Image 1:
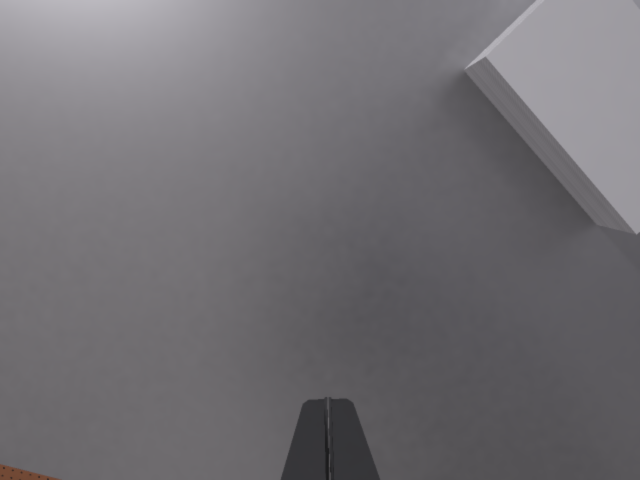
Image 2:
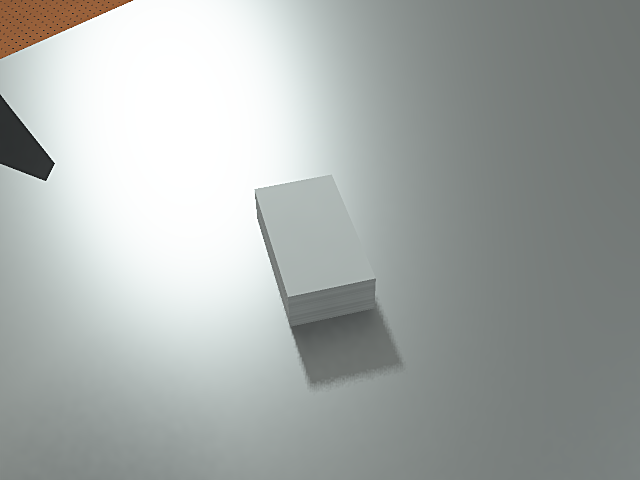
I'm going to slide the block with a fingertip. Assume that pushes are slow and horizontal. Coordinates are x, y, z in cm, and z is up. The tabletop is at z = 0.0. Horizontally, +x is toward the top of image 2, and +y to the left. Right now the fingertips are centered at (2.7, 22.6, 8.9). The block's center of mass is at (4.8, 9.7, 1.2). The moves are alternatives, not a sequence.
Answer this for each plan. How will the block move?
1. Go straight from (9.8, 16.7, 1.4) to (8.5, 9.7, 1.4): It slides, and turns clockwise by about 25° (seen from above).
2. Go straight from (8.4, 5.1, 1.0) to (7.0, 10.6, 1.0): It slides, and turns counterclockwise by about 45° (seen from above).
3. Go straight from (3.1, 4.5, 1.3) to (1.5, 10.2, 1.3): It slides, and turns clockwise by about 45° (seen from above).
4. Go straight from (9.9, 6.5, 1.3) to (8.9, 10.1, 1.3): It slides, and turns counterclockwise by about 30° (seen from above).
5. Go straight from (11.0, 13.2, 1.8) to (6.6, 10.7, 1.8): It slides along with almost no turn.
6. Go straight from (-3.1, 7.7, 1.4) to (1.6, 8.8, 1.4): It slides along with almost no turn.
